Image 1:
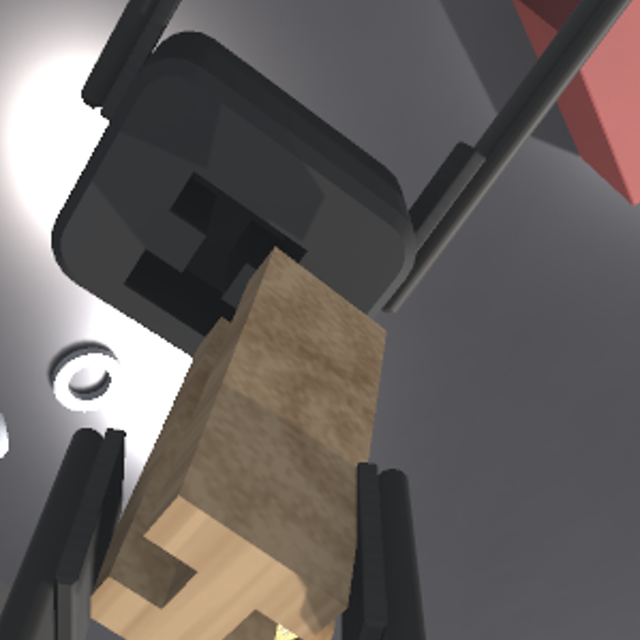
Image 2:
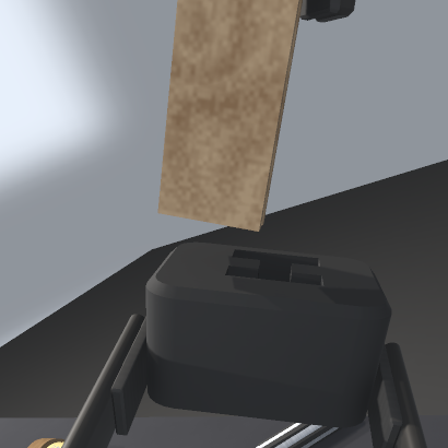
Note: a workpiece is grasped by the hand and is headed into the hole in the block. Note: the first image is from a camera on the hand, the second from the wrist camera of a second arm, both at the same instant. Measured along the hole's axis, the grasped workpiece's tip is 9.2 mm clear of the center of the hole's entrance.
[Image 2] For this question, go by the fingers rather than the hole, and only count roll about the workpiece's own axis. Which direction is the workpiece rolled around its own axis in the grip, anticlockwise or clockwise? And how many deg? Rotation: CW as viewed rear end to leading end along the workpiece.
28° clockwise
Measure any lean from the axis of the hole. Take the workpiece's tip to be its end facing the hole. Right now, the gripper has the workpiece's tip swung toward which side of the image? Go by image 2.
Left
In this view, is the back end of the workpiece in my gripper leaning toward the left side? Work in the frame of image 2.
No
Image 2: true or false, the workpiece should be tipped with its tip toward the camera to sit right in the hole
false
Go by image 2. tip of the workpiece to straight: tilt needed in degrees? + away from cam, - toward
+7°
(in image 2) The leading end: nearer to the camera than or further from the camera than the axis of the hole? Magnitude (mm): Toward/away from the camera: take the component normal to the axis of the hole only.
0.4 mm further
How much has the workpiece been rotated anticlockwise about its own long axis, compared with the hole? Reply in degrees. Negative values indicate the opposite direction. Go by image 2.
-1
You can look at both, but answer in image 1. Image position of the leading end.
(289, 339)
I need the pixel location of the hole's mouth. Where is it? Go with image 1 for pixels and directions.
(213, 267)
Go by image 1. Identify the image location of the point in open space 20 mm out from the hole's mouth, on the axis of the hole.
(203, 317)
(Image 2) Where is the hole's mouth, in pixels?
(275, 266)
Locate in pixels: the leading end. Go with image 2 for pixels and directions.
(215, 218)
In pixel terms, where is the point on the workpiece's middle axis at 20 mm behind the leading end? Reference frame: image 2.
(229, 116)
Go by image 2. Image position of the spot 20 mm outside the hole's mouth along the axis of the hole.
(286, 171)
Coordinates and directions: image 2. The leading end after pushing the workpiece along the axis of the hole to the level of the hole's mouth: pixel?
(213, 259)
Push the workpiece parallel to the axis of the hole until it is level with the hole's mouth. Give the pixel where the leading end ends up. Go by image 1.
(290, 316)
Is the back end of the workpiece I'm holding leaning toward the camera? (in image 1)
No.
